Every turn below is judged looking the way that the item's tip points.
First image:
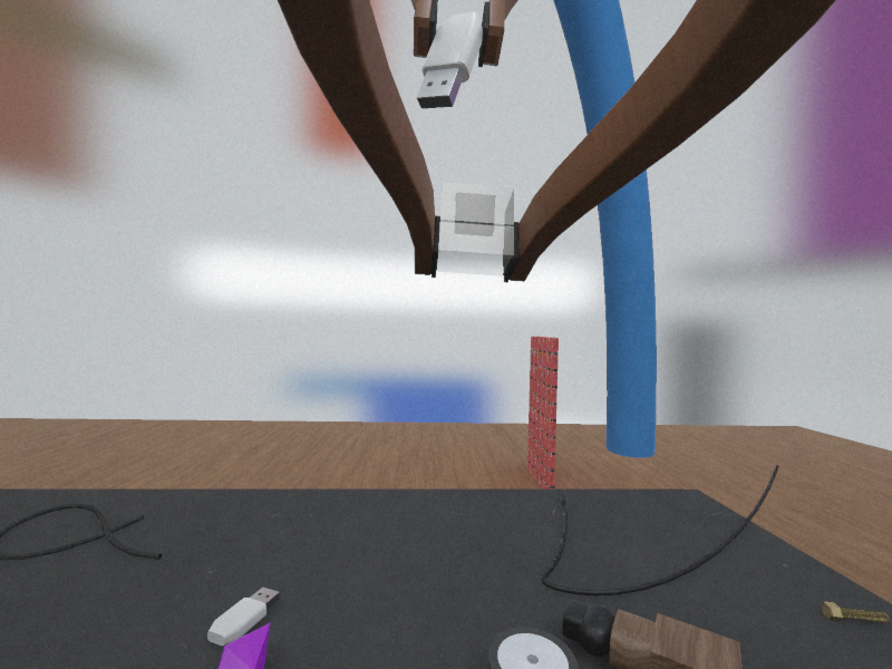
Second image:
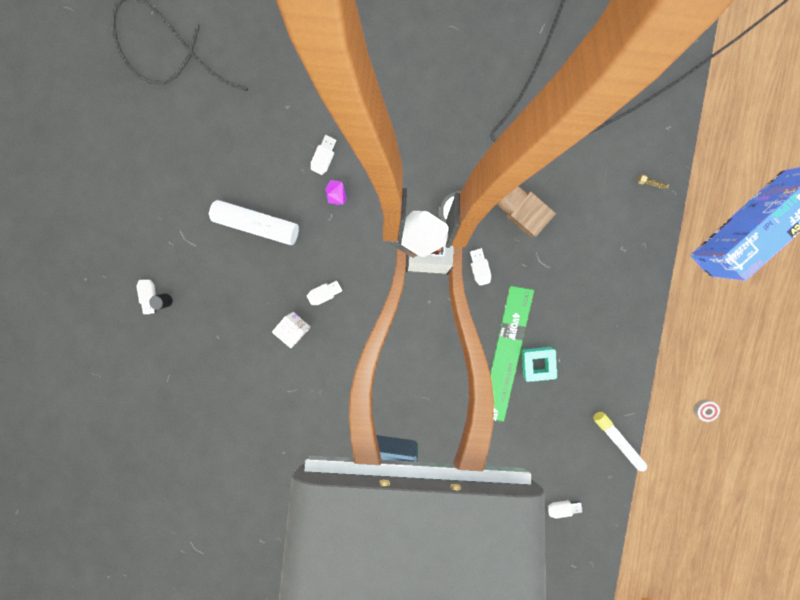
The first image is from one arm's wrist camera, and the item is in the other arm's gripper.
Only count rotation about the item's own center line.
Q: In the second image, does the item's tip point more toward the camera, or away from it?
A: Away

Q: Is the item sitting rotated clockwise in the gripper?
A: Yes

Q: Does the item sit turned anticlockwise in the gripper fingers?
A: No

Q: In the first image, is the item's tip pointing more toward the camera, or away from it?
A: Toward
